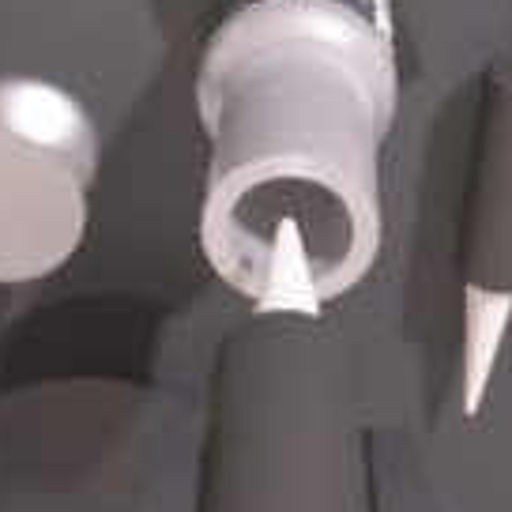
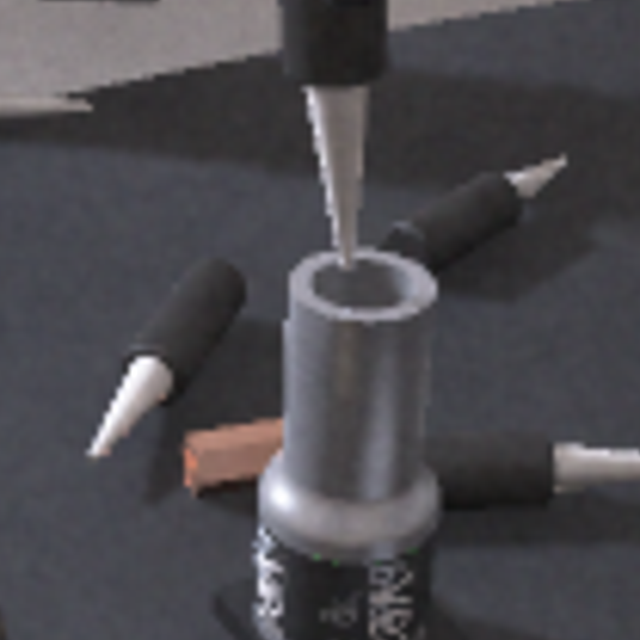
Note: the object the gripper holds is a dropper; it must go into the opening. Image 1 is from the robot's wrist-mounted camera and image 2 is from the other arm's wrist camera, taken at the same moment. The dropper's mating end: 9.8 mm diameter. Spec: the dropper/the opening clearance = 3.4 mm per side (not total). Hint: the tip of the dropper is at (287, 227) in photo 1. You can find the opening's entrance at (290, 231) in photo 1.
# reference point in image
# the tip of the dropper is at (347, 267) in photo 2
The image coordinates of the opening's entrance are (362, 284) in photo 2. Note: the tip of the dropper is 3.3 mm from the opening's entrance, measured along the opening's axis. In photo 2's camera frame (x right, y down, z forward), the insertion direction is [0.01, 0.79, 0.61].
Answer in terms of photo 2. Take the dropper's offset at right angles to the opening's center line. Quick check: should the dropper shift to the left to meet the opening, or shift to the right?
It should shift to the right.
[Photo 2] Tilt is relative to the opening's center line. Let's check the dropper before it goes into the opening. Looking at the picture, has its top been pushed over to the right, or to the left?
Left
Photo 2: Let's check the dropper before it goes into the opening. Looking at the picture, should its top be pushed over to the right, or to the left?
Right
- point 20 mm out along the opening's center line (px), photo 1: (286, 321)
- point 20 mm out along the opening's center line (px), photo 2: (368, 169)
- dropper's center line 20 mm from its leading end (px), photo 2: (341, 150)
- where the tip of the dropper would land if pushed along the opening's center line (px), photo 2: (346, 286)
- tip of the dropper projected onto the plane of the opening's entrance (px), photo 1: (287, 213)
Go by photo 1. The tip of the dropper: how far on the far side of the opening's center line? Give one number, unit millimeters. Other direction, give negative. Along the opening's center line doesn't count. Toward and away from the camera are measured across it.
-2.7
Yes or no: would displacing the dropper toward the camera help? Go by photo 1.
No
